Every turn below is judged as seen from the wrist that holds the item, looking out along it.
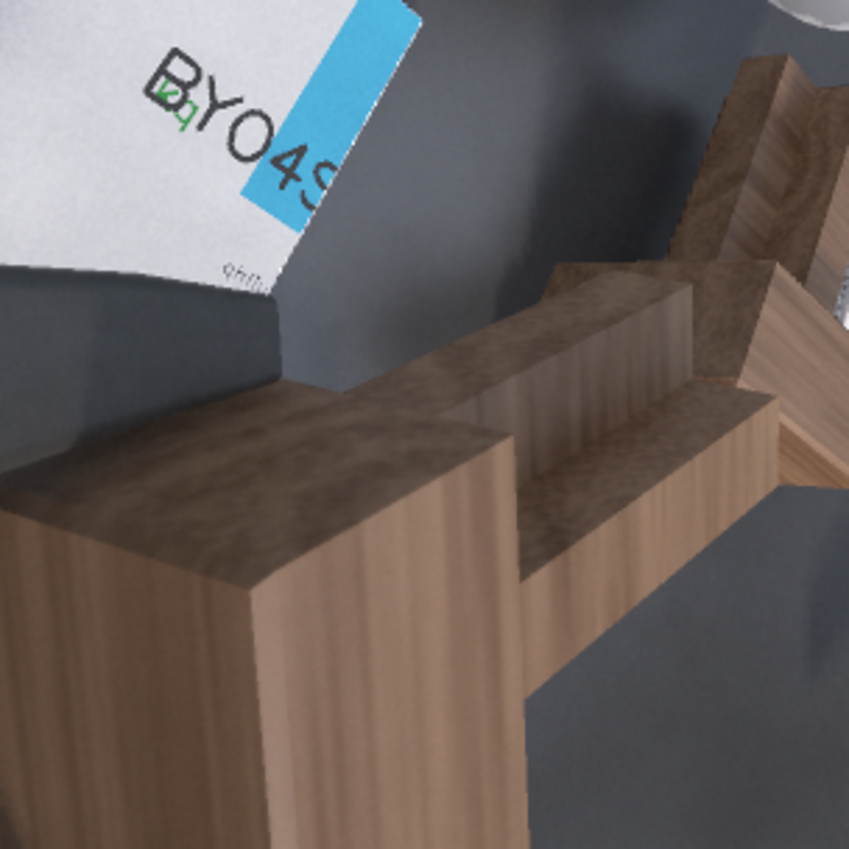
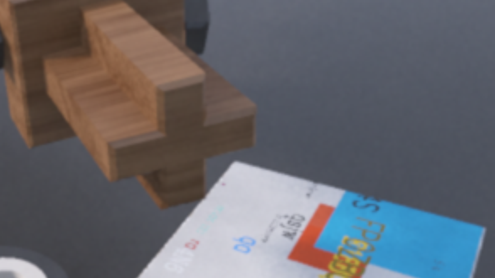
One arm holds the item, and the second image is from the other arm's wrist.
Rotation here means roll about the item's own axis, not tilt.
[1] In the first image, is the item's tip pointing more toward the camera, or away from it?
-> Away
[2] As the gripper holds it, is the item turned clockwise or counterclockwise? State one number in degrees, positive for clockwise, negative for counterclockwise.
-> 8
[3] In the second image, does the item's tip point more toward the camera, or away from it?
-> Toward
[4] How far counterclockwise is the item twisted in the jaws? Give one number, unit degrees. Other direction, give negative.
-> -8
